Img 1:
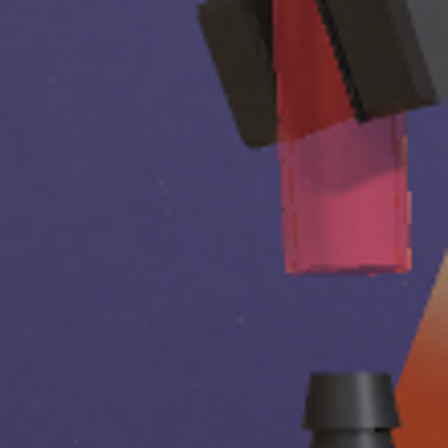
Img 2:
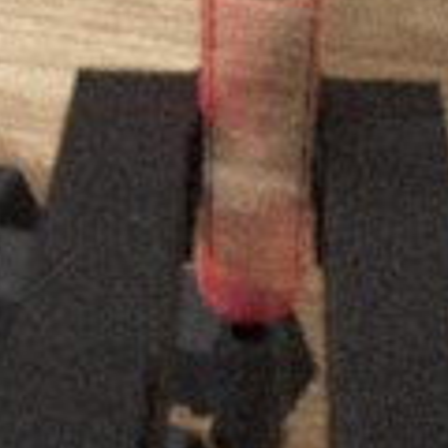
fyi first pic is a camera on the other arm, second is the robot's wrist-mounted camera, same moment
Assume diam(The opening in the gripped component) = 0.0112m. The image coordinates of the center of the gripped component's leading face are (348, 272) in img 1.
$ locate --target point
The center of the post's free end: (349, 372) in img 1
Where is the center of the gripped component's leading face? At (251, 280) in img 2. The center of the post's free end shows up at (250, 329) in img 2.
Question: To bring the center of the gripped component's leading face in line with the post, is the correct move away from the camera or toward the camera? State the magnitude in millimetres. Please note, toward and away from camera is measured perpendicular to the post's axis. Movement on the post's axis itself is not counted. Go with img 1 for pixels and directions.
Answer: 0 mm

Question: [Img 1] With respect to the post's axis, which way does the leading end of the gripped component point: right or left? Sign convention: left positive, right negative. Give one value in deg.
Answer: -1
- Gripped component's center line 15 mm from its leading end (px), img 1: (342, 126)
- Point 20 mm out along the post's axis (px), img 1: (344, 180)
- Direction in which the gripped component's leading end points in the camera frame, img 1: [0.03, 0.99, 0.13]
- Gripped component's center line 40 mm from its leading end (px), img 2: (261, 52)
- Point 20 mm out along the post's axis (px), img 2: (253, 232)
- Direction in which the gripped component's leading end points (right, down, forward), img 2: [-0.08, 0.65, 0.75]
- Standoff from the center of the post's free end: 11 mm
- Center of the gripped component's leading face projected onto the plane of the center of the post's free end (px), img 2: (250, 329)
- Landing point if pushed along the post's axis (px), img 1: (350, 372)
